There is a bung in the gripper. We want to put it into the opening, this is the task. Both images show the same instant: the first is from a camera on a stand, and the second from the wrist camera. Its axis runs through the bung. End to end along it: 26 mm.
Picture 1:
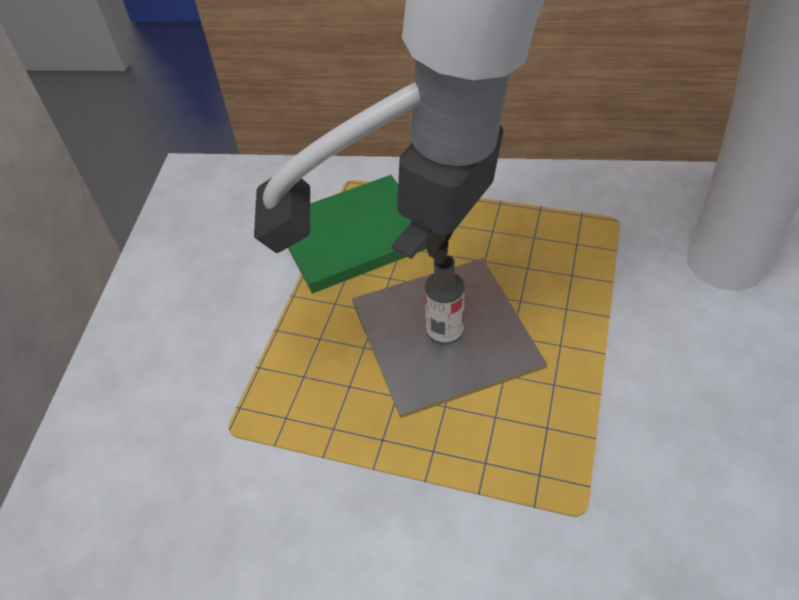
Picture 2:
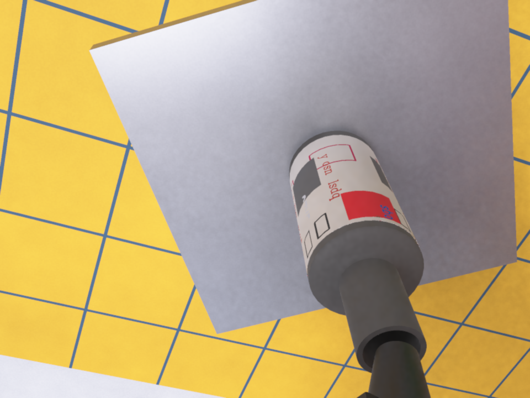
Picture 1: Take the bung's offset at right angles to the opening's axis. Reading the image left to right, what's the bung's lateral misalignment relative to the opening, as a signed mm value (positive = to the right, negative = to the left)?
-3.9 mm
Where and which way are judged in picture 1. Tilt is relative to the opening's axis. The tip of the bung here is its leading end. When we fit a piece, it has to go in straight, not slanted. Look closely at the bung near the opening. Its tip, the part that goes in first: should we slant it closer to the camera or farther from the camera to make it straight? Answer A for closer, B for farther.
A
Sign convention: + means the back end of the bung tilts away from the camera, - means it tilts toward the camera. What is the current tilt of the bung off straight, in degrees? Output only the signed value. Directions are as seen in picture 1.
-12.7
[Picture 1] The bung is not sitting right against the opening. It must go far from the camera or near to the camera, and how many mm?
Far from the camera, by 0.9 mm.
